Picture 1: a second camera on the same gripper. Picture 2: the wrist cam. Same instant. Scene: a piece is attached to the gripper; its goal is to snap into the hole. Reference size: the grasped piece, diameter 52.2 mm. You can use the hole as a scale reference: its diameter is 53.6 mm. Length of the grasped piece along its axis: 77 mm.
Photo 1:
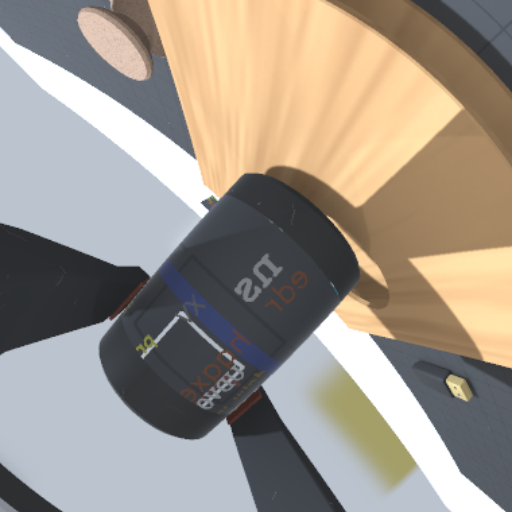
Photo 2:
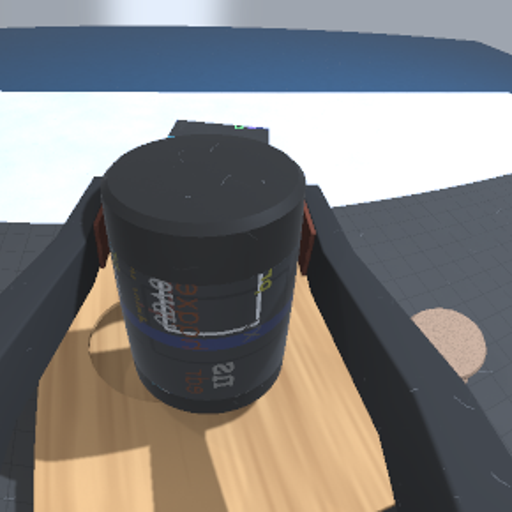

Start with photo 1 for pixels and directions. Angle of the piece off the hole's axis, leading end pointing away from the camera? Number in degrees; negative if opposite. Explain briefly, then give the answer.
If it were straight, the piece would be seen about 70° from end-on
It's seen about 75° from end-on
Its tail end leans 75 - 70 = 5° away from the camera, so its leading end points towards the camera
Final answer: -5

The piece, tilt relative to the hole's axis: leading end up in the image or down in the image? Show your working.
Leading end at (303, 225)
50 mm back along its center line: (204, 333)
If it were straight, that would be at (198, 330)
The difference has a component of 4.8 px down in the image
At about 2.96 px/mm, that's 4.8 / 2.96 = 1.6 mm
Its tail end leans asin(1.6 / 50) = 2° that way, so its leading end points up in the image
Final answer: up

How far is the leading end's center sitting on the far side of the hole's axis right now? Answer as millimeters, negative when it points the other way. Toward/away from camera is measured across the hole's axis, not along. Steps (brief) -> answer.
Photo 1: leading end at (303, 225), hole at (333, 257)
Photo 2: leading end at (208, 356), hole at (158, 342)
Let g be the gap along the axis, d the offset away from photo 1's camera, and s the offset downward in photo 1
s ≈ -15.7 mm
In photo 1 it looks -0.9 mm out along the axis: 0.94 g + 0.34 d + 0.02 s = -0.9
In photo 2 it looks -6.9 mm out along the axis: 0.56 g + 0.82 d - 0.09 s = -6.9
Solving: g = 4.0 mm, d = -12.9 mm
Final answer: -12.9
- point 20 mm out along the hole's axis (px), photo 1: (298, 294)
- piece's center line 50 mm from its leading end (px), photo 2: (205, 252)
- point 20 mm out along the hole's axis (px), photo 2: (156, 310)
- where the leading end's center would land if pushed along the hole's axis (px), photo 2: (208, 361)
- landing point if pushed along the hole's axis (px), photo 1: (310, 217)

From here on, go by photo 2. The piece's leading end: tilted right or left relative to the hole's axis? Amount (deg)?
right, 3 degrees

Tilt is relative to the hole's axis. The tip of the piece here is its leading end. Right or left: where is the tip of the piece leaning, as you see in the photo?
right
